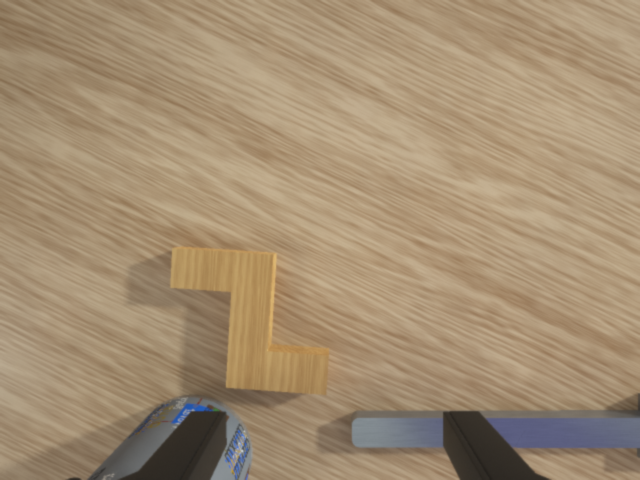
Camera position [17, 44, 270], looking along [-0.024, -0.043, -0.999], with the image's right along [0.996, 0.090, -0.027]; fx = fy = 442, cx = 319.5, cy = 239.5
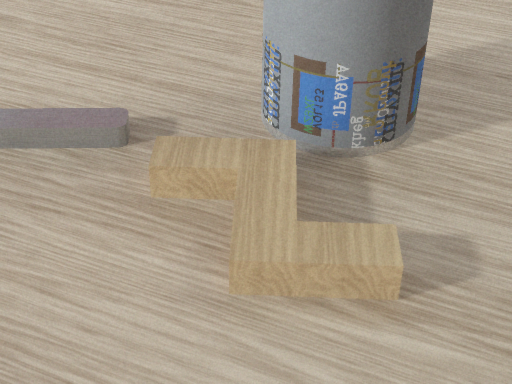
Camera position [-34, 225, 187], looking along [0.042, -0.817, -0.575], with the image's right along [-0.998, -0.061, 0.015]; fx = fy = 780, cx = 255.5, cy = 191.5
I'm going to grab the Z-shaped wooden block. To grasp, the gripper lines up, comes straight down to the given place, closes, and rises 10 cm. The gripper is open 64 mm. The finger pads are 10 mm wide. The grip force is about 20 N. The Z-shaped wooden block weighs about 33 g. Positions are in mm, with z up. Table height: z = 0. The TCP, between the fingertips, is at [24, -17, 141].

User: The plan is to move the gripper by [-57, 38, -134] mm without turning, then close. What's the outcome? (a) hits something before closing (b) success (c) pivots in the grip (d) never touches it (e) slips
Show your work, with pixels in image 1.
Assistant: Open fingertips: [190, 252] and [297, 251]
Their height above the table: 7 mm
Way in: a finger hits the Z-shaped wooden block at [185, 248].
Answer: a
